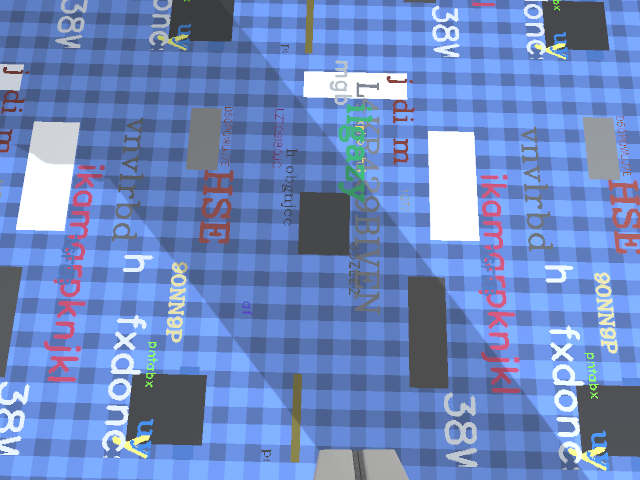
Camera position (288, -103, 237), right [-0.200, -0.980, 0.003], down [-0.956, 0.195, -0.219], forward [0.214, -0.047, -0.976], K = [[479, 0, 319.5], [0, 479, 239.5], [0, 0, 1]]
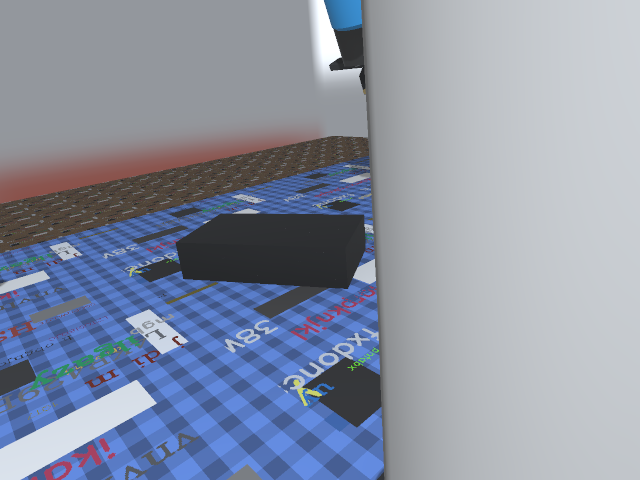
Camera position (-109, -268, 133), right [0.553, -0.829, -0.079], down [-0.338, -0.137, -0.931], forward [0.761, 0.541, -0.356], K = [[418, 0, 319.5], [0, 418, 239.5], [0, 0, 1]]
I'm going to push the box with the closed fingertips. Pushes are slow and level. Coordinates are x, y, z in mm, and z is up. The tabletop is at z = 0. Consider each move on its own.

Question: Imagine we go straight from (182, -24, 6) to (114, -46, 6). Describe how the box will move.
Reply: It slides, and turns counterclockwise by about 25° (seen from above).

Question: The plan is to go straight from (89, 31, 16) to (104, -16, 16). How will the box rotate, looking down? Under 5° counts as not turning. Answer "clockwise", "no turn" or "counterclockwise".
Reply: no turn

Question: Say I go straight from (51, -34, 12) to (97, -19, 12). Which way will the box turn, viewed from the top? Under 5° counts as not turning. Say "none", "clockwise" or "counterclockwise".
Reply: clockwise

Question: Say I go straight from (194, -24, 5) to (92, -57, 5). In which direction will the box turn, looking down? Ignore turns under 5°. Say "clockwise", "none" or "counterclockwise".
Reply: counterclockwise

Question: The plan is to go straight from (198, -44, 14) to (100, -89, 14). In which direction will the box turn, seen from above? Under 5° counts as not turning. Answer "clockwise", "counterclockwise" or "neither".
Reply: clockwise

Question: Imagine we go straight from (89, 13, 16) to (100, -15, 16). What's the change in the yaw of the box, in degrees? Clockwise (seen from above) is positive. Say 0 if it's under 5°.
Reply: 0

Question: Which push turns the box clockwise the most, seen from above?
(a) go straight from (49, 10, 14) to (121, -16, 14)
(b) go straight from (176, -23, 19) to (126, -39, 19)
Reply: (a)

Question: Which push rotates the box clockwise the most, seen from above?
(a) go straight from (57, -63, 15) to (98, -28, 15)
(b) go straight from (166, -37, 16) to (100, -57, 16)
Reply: (a)
